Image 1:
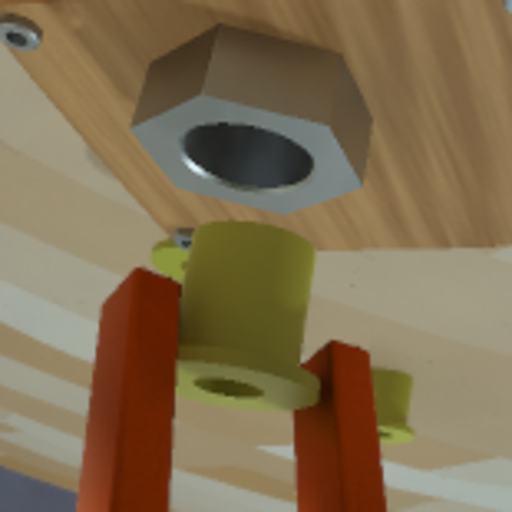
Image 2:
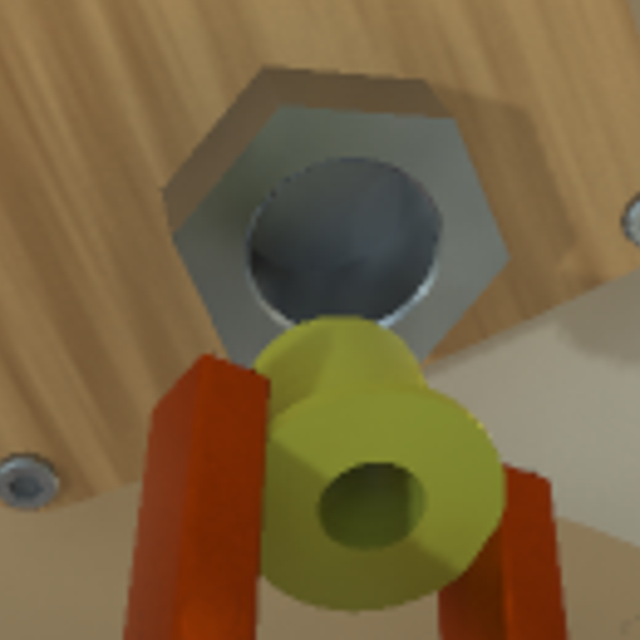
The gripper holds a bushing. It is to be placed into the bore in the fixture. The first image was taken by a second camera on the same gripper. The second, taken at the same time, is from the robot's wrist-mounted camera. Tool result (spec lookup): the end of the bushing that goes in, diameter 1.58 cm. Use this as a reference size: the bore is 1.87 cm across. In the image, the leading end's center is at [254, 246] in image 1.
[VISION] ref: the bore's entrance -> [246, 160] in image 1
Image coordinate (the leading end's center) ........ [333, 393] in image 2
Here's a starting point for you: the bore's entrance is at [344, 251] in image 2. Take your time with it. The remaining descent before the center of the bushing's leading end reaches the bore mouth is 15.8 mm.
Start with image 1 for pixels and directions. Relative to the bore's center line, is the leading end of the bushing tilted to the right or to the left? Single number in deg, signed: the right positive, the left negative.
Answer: -2
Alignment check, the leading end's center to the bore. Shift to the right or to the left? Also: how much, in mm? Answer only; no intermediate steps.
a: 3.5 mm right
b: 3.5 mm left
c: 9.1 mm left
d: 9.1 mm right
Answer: b
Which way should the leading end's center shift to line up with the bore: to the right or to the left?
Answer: Left
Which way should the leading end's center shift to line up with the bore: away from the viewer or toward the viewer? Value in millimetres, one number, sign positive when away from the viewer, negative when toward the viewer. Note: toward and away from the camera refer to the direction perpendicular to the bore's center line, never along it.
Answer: 7.0
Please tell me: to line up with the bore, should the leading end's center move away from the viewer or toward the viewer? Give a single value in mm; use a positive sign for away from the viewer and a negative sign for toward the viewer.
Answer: 7.0
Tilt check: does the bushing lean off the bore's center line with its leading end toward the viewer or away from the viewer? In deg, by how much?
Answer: 2° toward
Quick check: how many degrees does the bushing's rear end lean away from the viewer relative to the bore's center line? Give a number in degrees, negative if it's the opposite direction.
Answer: 2
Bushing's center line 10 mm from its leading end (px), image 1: [241, 318]
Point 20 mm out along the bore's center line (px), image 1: [216, 288]
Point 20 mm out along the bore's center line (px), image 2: [389, 347]
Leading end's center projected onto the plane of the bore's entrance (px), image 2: [303, 314]
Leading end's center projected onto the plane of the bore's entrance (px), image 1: [276, 141]
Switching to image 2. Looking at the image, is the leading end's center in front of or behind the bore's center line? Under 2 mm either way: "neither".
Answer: Behind
